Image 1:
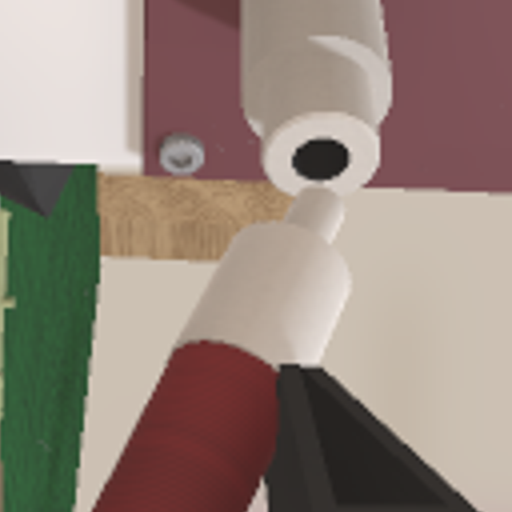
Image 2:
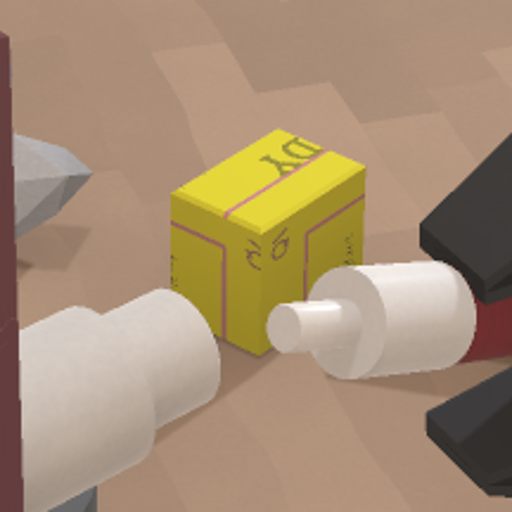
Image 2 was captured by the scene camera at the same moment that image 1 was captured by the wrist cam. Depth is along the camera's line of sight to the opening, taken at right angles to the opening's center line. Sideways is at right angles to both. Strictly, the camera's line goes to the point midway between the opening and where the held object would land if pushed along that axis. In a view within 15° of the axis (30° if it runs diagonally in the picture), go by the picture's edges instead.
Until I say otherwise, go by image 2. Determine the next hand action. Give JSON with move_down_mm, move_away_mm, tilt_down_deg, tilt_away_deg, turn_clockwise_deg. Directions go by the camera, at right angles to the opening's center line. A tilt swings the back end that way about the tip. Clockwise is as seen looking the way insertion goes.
{"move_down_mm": -3.0, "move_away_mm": 1.8, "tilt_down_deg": -15, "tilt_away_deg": -14, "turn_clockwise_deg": 0}
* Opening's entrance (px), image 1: (321, 160)
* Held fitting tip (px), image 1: (320, 204)
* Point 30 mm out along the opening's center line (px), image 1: (337, 402)
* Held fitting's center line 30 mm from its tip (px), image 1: (197, 454)
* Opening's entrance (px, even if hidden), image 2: (183, 344)
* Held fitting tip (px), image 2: (283, 328)
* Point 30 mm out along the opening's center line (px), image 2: (405, 233)
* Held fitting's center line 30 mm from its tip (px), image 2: (476, 311)
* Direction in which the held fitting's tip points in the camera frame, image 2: [-0.65, -0.07, -0.76]
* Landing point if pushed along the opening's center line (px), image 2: (205, 368)
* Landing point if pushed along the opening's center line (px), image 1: (315, 134)
